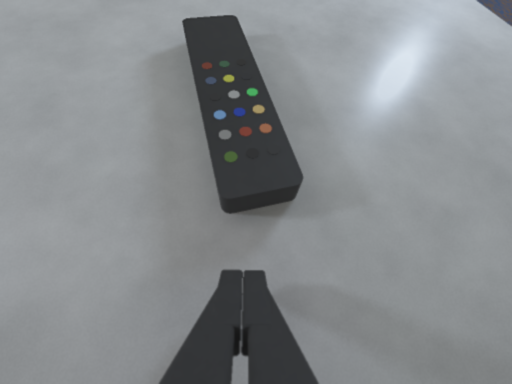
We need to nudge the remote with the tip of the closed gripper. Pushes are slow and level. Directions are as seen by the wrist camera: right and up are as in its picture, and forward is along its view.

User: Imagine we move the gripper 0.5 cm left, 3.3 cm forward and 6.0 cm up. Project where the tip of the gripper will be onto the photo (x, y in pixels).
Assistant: [237, 155]

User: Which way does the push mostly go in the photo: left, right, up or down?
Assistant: up

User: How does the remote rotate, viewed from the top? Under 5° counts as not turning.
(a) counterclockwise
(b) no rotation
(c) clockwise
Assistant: b
